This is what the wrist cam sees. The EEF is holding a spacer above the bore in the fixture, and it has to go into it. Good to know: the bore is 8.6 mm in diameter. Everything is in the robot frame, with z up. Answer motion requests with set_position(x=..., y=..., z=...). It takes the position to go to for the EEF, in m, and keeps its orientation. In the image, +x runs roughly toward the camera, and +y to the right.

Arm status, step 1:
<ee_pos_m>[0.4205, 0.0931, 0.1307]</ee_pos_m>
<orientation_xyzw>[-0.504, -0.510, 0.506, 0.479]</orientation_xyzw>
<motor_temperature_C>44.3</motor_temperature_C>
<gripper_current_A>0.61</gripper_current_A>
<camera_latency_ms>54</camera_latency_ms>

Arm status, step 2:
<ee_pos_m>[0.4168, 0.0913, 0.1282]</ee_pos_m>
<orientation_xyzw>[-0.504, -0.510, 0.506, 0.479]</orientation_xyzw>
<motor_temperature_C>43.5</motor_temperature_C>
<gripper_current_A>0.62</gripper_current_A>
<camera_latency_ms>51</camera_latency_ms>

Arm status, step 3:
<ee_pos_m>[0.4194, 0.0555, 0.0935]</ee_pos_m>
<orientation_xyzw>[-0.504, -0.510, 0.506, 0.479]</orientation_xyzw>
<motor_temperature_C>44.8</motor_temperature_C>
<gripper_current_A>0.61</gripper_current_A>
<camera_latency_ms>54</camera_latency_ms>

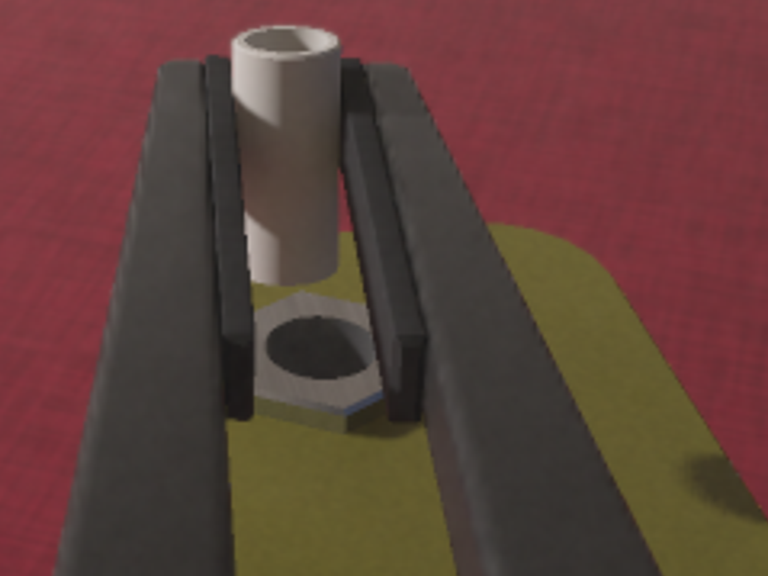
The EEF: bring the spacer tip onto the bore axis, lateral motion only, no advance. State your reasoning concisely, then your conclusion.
Now at [0.4194, 0.0555, 0.0935]
Move by [-0.0088, 0.0032, 0.0000]
x: 0.4194 - 0.0088 = 0.4106
y: 0.0555 + 0.0032 = 0.0587
z: 0.0935 + 0.0000 = 0.0935
=> set_position(x=0.4106, y=0.0587, z=0.0935)
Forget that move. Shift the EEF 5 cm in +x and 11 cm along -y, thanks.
set_position(x=0.4694, y=-0.0545, z=0.0935)
